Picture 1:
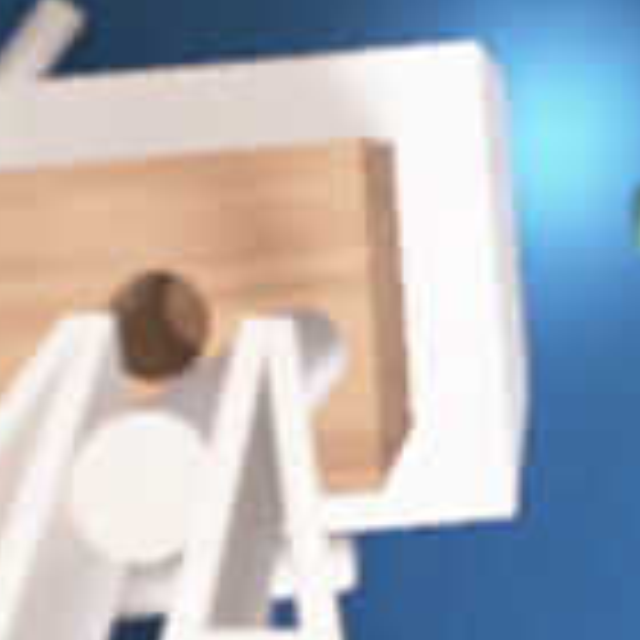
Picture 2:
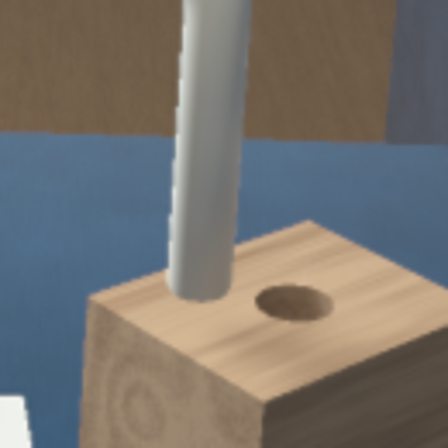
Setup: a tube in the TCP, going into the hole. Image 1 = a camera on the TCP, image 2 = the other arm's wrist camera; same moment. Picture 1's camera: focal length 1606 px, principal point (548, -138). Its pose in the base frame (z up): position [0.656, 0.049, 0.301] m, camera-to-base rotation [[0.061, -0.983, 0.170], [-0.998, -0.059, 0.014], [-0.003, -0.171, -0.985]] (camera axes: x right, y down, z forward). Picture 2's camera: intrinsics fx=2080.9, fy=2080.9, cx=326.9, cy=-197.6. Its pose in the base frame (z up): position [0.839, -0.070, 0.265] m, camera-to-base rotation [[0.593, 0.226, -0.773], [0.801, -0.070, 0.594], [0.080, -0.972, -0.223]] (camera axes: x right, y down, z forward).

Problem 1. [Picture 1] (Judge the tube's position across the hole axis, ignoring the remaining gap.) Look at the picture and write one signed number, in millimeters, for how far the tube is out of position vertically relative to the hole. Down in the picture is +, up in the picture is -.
+2 mm

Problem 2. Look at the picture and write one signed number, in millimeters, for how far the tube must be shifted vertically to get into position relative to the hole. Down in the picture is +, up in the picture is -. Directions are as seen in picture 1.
-2 mm

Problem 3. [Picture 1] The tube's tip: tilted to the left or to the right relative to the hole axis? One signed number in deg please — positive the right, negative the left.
0
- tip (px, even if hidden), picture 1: (301, 350)
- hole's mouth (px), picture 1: (156, 326)
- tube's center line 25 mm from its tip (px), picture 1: (253, 391)
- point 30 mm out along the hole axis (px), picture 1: (65, 368)
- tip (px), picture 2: (199, 289)
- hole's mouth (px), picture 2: (294, 303)
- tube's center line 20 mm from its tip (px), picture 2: (208, 144)
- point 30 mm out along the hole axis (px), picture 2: (312, 93)
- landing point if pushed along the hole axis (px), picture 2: (196, 326)
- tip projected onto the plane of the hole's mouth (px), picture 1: (309, 343)
